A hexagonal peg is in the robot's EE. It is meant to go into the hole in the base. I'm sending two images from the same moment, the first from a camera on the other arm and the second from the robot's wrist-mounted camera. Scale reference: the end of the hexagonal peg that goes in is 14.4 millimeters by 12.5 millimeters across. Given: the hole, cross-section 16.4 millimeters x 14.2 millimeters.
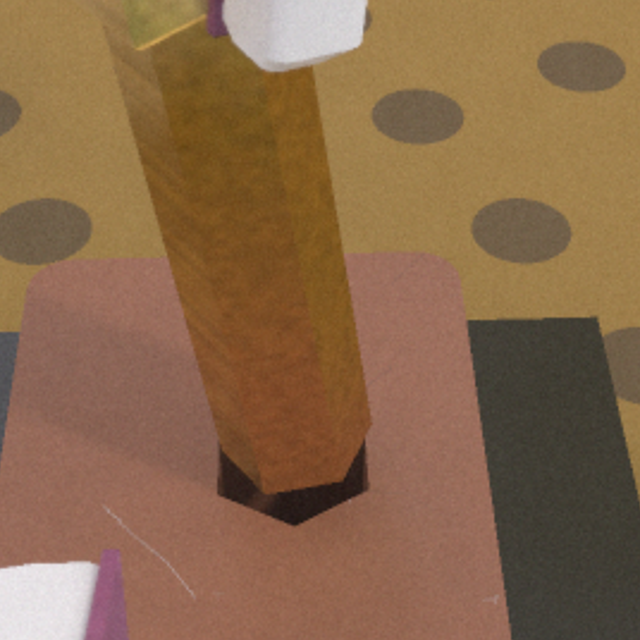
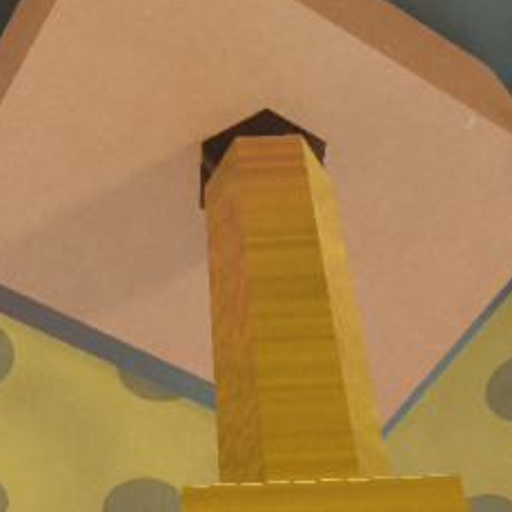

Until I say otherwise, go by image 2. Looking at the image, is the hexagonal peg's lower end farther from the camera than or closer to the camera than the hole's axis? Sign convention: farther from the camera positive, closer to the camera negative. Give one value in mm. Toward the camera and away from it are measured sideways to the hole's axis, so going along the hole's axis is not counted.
-0.4
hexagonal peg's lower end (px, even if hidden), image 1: (298, 441)
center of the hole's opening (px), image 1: (292, 459)
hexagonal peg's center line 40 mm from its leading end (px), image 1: (222, 104)
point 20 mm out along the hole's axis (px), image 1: (288, 307)
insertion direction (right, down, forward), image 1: [-0.03, 0.71, 0.71]
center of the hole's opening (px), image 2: (261, 175)
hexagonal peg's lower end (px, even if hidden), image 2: (267, 181)
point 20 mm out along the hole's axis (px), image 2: (285, 261)
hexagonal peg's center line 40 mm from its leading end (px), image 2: (298, 429)
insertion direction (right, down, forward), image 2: [-0.07, -0.58, 0.81]
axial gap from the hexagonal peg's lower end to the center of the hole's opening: 2.6 mm
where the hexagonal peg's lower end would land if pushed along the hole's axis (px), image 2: (264, 171)
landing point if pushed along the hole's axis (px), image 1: (298, 459)

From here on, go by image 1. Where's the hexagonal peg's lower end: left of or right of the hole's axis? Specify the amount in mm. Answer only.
right, 0.6 mm
